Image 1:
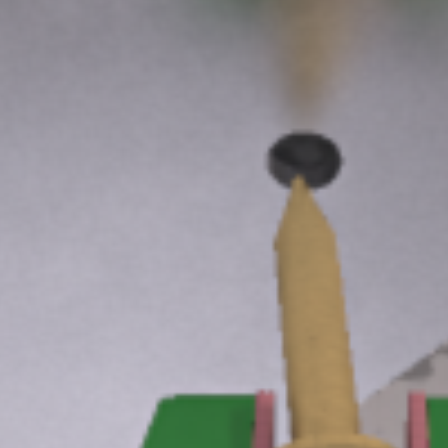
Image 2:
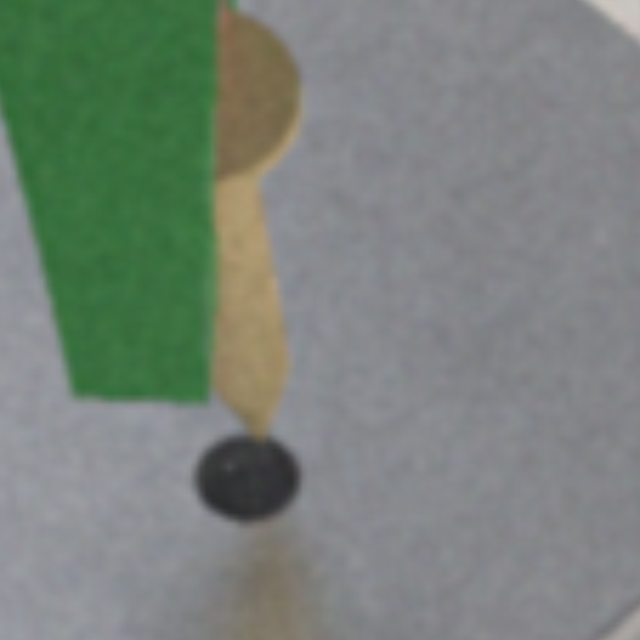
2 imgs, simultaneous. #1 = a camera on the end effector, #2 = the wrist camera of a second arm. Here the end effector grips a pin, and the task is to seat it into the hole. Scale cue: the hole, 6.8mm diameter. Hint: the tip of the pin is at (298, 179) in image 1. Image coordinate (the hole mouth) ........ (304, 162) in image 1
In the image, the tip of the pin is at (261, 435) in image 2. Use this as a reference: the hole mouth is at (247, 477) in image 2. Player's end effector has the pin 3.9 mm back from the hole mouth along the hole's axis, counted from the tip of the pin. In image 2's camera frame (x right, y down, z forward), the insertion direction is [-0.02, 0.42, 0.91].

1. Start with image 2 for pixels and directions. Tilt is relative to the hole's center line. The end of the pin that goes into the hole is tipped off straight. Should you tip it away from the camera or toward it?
toward
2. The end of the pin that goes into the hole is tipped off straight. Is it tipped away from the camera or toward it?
away
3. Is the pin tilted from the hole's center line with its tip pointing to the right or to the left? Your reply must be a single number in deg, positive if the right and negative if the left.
4
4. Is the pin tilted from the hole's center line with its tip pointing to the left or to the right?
Right
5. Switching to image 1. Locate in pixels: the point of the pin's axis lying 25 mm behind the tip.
(321, 398)
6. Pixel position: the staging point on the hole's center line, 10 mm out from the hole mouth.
(303, 233)
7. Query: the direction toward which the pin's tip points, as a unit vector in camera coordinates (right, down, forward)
[-0.06, -0.52, 0.85]
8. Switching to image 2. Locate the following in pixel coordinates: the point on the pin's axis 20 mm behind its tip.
(224, 249)
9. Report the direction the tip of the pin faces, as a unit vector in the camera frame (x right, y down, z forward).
[0.04, 0.35, 0.93]
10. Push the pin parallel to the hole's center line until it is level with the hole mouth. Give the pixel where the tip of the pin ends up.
(263, 472)
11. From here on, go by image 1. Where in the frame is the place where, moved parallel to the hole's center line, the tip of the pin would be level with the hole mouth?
(298, 153)
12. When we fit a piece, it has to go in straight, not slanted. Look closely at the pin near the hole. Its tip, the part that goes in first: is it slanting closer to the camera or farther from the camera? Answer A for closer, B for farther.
A
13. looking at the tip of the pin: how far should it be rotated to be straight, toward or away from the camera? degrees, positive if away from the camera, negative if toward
+4°
